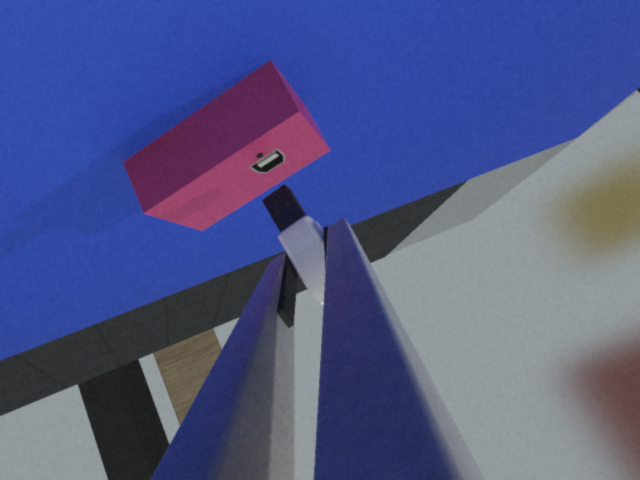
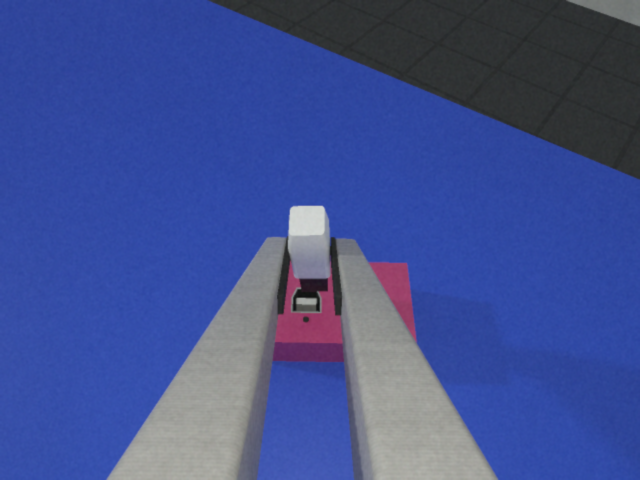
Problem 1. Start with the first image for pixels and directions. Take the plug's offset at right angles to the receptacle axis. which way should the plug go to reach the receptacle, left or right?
right
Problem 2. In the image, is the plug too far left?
Yes
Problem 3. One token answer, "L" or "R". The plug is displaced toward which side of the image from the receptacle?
L
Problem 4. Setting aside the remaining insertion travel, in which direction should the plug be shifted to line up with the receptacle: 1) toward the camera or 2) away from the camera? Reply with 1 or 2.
1
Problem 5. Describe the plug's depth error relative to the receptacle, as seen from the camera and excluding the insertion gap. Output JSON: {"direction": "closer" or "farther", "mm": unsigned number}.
{"direction": "farther", "mm": 2.4}
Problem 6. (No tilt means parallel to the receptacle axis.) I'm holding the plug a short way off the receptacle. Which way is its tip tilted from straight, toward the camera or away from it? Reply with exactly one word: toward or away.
away
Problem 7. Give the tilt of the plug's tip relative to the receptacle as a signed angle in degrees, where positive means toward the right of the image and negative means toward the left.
-4°
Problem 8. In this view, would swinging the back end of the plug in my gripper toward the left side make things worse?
No
